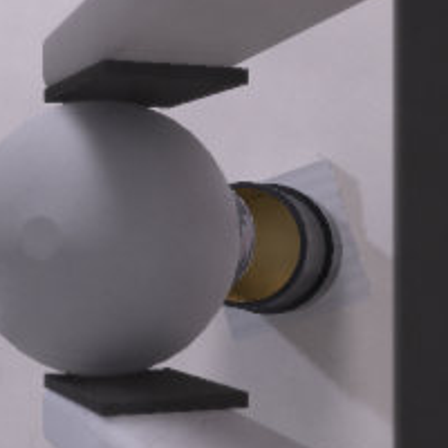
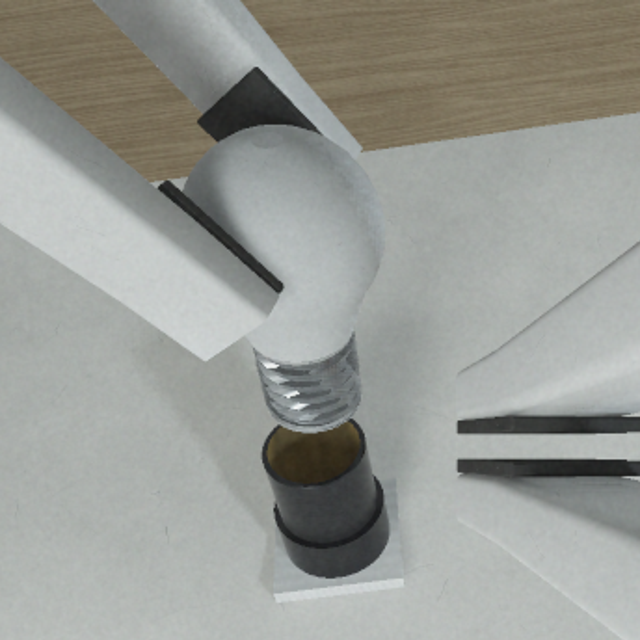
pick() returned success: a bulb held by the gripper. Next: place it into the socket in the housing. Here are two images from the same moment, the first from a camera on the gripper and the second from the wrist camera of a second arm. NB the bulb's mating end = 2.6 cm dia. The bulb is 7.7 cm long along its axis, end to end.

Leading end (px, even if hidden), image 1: (199, 238)
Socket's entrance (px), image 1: (243, 245)
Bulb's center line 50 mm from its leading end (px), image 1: (111, 238)
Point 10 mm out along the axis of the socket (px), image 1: (233, 243)
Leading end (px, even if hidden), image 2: (315, 400)
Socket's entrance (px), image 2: (313, 447)
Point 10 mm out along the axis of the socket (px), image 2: (307, 424)
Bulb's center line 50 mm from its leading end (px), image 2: (287, 247)
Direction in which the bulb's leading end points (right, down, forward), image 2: [-0.03, 0.67, 0.74]
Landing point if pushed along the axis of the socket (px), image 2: (328, 450)
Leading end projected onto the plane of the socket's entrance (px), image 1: (224, 242)
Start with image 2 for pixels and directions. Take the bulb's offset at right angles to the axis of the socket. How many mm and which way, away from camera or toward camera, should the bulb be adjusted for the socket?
2.8 mm away from the camera.
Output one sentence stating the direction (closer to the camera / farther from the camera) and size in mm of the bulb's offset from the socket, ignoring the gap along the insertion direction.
The bulb is 2.8 mm closer to the camera.
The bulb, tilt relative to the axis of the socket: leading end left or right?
Left
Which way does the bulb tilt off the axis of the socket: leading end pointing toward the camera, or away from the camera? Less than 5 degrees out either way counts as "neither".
neither
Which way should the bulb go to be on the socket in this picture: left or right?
left
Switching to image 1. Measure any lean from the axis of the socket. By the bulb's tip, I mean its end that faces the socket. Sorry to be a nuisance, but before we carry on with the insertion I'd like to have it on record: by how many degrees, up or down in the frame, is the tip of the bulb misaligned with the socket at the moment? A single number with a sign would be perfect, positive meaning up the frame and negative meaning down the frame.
+2.5°
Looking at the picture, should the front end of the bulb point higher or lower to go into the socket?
lower
